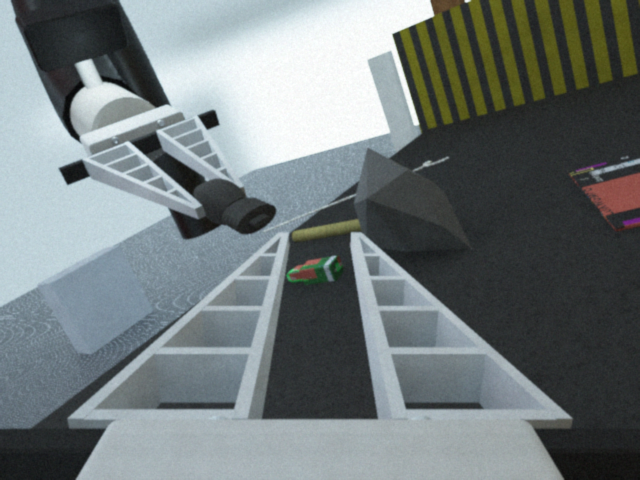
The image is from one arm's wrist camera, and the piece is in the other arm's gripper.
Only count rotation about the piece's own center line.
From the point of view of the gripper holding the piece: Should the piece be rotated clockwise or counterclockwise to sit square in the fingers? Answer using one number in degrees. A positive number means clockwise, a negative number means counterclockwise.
-4
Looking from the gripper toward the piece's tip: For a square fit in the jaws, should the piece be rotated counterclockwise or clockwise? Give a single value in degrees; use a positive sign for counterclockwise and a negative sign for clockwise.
4
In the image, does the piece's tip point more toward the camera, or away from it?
Toward
